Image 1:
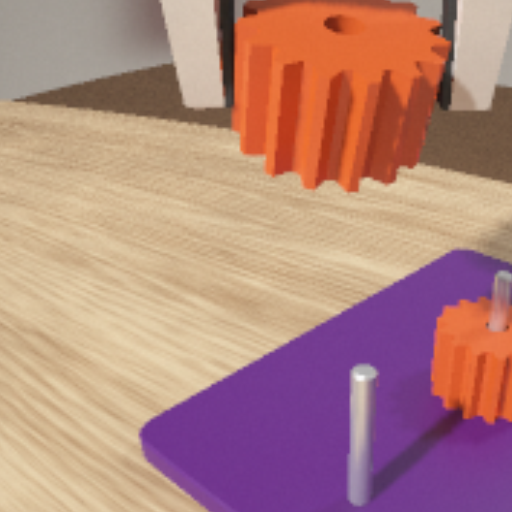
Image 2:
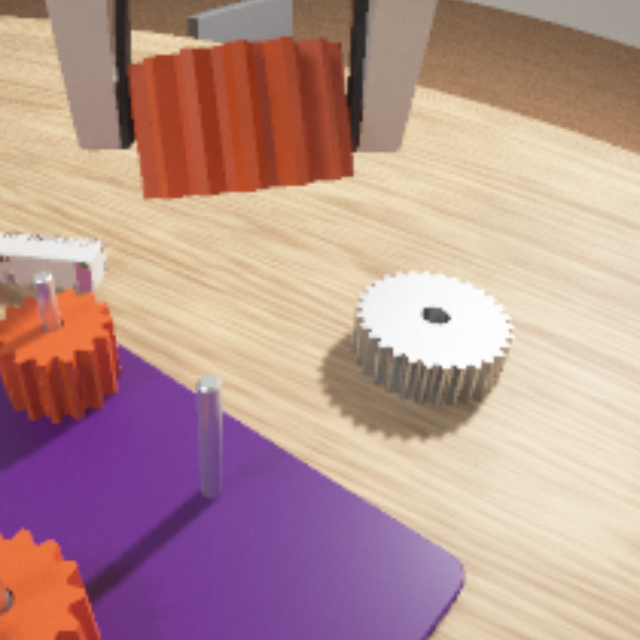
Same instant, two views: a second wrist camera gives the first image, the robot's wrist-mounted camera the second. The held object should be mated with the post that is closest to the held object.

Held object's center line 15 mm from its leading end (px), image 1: (339, 60)
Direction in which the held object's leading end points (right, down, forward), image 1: [-0.13, 0.60, 0.78]
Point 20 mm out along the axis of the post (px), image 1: (367, 285)
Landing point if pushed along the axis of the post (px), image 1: (328, 355)
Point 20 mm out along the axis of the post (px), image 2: (206, 306)
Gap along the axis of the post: 50 mm
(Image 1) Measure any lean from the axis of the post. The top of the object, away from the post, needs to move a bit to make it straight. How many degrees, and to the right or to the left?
8° to the left
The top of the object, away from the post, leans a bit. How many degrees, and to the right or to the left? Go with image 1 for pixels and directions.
8° to the right
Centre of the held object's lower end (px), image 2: (248, 184)
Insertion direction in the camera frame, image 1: [-0.01, 0.87, 0.49]
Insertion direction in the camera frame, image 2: [-0.01, 0.75, 0.66]
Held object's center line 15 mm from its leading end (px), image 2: (238, 96)
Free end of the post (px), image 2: (208, 380)
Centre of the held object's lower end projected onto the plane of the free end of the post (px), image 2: (244, 398)
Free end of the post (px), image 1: (364, 370)
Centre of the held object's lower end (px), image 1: (328, 128)
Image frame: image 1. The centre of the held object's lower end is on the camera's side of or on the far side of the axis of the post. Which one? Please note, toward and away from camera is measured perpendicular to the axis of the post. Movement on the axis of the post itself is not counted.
Far side
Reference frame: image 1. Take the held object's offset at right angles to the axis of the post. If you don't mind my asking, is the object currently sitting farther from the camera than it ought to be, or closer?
farther
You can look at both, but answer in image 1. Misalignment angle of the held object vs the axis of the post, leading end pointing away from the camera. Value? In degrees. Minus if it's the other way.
23
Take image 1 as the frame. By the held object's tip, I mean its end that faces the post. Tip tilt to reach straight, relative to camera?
23° toward the camera.
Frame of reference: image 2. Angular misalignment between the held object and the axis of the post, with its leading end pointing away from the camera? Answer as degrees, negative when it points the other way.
-23
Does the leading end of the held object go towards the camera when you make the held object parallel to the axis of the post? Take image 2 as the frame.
No
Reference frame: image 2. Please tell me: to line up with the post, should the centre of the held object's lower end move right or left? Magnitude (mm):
8 mm left
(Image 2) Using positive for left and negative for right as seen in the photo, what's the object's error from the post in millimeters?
-8 mm
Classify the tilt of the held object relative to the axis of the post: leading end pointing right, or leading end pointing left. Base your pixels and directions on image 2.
Right
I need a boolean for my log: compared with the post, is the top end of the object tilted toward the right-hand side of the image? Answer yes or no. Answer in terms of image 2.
no
